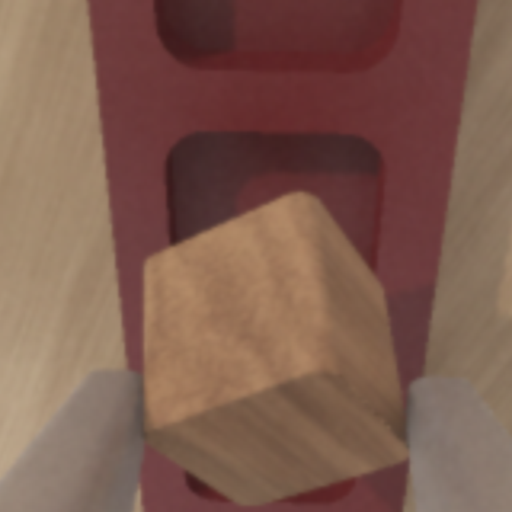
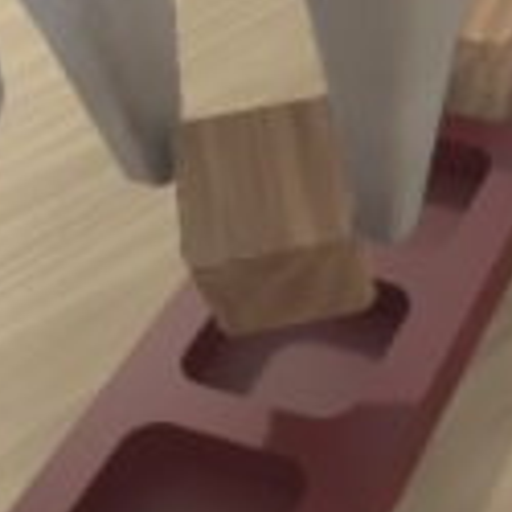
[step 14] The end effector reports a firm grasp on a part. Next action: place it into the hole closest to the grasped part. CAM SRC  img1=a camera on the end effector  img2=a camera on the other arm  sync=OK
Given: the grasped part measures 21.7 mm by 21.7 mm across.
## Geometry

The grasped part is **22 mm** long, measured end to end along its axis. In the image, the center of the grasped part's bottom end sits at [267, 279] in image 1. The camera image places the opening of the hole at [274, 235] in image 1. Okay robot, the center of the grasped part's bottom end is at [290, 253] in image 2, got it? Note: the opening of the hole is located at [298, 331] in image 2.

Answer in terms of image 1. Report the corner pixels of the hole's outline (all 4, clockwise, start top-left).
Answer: [162, 129], [389, 134], [370, 326], [174, 322]

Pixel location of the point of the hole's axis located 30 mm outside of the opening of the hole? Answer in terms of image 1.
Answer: [269, 369]

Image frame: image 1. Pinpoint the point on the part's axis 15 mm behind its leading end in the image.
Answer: [277, 387]

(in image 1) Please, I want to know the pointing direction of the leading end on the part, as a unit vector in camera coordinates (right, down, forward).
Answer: [-0.07, -0.85, 0.53]

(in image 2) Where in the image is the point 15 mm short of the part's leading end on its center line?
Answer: [271, 204]

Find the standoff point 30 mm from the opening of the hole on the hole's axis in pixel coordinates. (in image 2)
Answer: [276, 175]

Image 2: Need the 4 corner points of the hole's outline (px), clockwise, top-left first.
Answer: [258, 248], [421, 290], [343, 426], [166, 375]

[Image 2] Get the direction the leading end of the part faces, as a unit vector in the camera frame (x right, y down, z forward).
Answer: [0.02, 0.53, 0.85]

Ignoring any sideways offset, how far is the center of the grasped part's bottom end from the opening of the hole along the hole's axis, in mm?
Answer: 14 mm

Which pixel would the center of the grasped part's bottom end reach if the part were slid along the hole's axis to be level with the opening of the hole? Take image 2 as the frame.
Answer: [299, 323]

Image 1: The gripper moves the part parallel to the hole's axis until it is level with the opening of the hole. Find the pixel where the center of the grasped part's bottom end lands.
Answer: [270, 224]

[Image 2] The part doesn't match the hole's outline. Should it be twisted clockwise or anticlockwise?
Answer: clockwise

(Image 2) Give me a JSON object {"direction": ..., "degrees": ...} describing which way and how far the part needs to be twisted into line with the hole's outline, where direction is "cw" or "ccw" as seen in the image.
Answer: {"direction": "cw", "degrees": 30.3}

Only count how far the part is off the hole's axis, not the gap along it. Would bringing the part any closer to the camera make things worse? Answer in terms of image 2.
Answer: No

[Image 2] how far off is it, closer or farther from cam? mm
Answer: farther, 2 mm

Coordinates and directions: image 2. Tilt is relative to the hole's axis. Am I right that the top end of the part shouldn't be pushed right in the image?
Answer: No

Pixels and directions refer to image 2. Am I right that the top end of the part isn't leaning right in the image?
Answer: Yes

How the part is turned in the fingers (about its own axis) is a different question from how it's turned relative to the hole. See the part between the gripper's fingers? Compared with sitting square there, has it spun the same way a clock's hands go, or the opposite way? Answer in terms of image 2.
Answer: It has spun the opposite way to a clock's hands, by 29.3°.

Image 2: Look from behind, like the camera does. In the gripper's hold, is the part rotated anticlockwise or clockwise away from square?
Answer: It's rotated anticlockwise by 29.3 degrees.

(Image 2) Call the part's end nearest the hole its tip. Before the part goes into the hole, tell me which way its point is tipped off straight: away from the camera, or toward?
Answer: Away

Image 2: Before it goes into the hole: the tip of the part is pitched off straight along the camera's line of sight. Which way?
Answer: Away from the lens

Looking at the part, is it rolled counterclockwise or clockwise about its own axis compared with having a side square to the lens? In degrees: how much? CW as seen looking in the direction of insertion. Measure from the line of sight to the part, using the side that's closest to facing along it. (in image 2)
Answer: 12.4° clockwise
